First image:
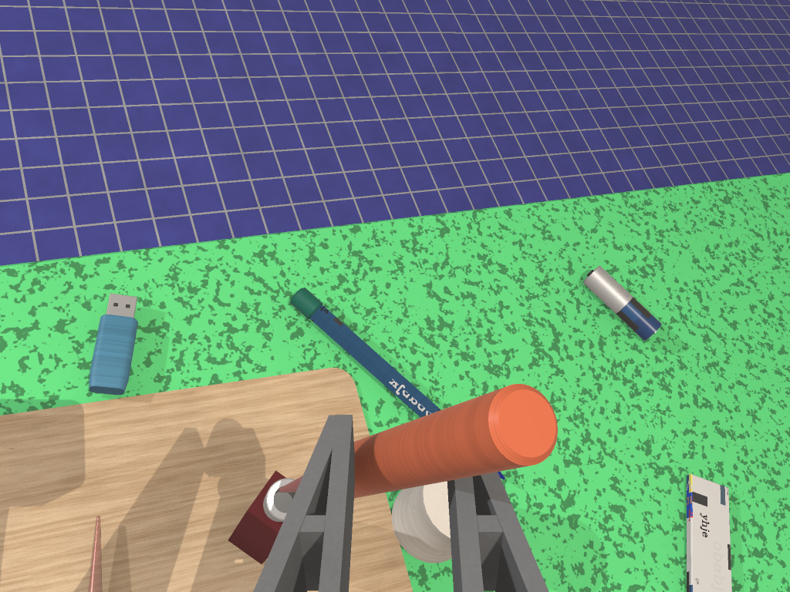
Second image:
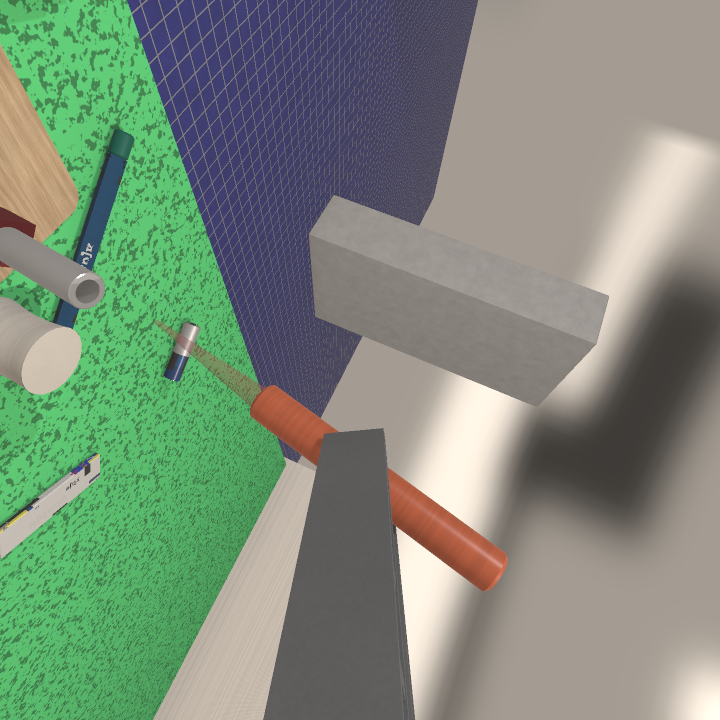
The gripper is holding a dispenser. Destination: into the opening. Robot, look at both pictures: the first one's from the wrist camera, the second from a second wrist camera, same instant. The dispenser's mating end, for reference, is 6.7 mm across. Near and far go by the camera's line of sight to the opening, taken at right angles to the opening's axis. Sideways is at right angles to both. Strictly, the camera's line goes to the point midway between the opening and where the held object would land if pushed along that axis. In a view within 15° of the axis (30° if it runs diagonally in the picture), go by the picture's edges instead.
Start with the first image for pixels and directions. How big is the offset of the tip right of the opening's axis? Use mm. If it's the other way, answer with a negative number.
-3.0

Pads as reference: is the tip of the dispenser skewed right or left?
Left

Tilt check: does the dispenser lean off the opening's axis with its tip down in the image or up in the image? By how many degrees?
2 degrees down

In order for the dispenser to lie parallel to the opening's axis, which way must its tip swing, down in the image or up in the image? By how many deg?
2 degrees up

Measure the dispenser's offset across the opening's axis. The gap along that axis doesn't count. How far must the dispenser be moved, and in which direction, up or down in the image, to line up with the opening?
1.2 mm down

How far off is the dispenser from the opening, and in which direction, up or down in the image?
1.2 mm up

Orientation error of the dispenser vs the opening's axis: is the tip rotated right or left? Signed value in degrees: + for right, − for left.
-14
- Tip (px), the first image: [281, 490]
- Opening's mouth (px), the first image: [286, 499]
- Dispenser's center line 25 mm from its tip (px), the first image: [310, 482]
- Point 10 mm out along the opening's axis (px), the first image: [288, 497]
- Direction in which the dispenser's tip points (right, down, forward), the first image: [-0.42, 0.30, 0.86]
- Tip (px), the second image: [156, 321]
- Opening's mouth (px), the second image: [87, 291]
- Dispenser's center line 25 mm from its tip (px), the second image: [218, 367]
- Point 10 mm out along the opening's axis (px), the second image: [106, 302]
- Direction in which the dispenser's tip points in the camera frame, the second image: [-0.81, -0.55, 0.21]
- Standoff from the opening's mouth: 33.9 mm
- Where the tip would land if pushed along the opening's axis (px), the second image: [87, 282]
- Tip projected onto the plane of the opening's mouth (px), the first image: [277, 495]

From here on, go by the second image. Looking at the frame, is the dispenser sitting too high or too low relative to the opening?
Too high

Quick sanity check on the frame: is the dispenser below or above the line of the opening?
Above

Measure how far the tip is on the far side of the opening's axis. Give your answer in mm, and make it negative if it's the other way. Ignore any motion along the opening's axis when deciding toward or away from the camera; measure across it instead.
-1.9

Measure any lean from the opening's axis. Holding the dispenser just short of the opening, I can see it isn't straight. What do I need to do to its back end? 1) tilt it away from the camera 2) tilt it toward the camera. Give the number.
2
